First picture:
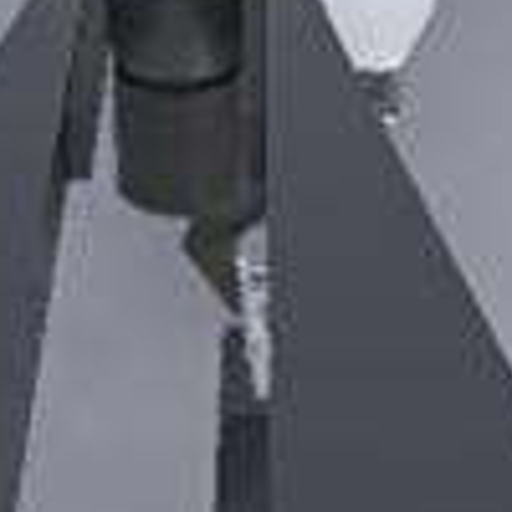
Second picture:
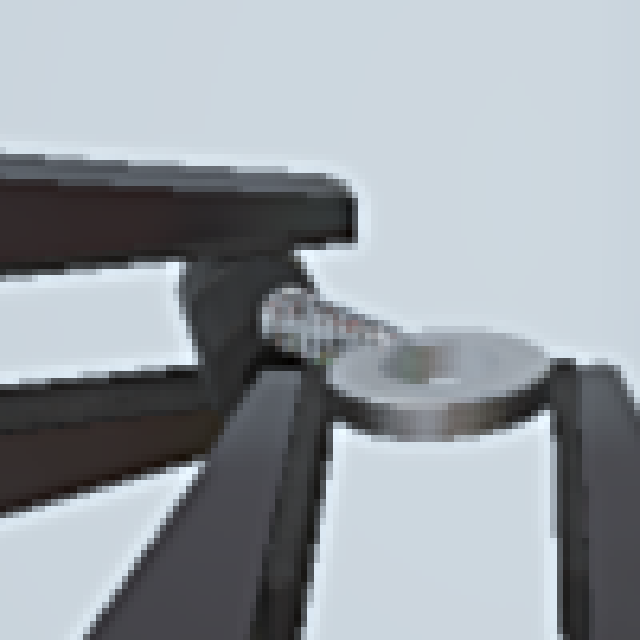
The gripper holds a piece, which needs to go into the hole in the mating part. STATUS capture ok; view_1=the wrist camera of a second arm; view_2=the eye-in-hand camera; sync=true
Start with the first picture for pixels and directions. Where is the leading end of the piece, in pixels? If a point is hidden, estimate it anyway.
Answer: (263, 247)
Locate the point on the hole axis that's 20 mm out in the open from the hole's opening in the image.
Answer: (182, 371)
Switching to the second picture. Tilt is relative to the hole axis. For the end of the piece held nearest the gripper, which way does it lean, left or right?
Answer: right
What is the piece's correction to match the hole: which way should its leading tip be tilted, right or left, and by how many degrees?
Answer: Right, 22 degrees
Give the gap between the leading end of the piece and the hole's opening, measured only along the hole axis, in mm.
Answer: 6 mm
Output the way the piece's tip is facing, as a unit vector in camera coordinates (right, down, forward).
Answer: [-0.62, -0.19, 0.76]
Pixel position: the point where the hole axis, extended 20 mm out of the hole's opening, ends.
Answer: (318, 469)
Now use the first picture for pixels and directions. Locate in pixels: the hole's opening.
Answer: (179, 186)
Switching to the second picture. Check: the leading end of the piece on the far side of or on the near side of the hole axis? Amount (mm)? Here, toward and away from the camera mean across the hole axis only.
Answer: Near side, 7 mm
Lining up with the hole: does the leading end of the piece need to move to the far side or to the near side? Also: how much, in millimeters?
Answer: Far side, 7 mm
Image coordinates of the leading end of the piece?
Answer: (287, 315)
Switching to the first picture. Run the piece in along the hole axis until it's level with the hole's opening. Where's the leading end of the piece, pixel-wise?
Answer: (263, 186)
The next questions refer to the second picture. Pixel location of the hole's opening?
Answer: (279, 376)
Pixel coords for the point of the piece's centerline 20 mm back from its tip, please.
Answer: (426, 376)
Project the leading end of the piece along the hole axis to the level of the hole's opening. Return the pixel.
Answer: (275, 289)
